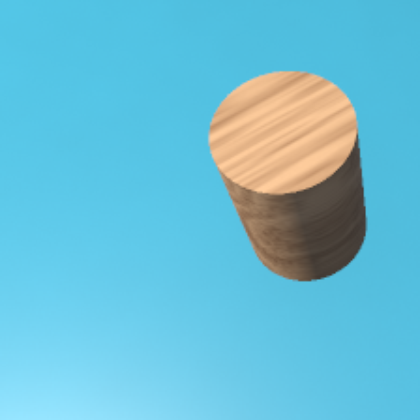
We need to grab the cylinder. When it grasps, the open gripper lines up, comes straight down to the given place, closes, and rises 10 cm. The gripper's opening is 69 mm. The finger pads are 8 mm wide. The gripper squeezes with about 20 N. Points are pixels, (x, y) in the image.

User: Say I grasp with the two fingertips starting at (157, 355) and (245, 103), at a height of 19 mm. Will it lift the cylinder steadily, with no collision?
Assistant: No.
